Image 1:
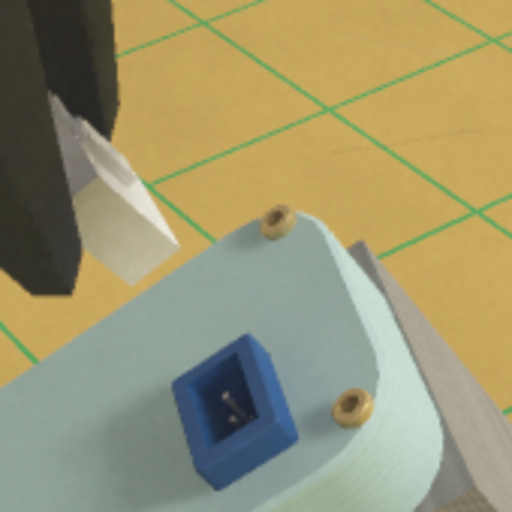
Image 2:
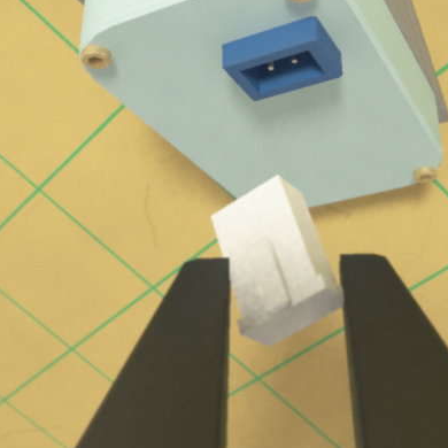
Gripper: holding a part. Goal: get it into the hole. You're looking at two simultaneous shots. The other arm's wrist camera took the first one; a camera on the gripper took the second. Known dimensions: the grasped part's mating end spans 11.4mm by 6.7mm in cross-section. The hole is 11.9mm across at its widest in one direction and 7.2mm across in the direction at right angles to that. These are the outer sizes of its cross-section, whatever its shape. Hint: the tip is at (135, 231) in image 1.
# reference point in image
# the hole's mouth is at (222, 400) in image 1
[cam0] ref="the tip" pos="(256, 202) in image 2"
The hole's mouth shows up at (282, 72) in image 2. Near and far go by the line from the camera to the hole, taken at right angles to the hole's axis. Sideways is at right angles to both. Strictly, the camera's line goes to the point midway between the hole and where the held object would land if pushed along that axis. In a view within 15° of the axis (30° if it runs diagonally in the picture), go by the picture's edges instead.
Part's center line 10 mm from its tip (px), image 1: (88, 191)

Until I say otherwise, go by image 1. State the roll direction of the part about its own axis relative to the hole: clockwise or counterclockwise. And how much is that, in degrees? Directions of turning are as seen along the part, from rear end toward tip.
Counterclockwise, 5°
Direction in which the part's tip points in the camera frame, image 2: [-0.28, -0.77, 0.57]
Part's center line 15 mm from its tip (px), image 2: (288, 295)

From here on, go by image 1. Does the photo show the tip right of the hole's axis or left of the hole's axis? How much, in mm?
Right, 6 mm

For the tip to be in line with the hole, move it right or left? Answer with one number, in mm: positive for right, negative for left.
-6

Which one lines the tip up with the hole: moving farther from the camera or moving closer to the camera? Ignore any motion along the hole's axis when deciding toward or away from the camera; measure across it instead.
Closer
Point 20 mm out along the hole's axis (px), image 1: (123, 300)

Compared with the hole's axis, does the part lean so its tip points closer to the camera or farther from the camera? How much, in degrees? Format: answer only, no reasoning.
Farther, 17°

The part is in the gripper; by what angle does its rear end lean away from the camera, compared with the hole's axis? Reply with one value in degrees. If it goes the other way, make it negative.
-17
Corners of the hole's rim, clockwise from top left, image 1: (187, 383), (236, 351), (259, 417), (207, 450)
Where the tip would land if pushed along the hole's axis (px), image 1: (257, 361)
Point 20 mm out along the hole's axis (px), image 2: (287, 184)
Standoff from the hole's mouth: 25 mm
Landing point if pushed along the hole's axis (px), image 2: (253, 57)
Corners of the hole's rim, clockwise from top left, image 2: (239, 71), (308, 50), (326, 74), (259, 93)

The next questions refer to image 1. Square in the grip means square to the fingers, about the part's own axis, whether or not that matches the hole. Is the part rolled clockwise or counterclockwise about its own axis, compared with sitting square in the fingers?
Counterclockwise

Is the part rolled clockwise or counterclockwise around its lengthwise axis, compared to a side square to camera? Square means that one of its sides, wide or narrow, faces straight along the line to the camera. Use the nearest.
Clockwise

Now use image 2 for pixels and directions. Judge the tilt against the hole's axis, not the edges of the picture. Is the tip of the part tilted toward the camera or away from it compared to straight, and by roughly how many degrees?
Away from the camera, 8°

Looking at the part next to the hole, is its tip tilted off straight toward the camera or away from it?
Its tip is tilted off away from the camera.
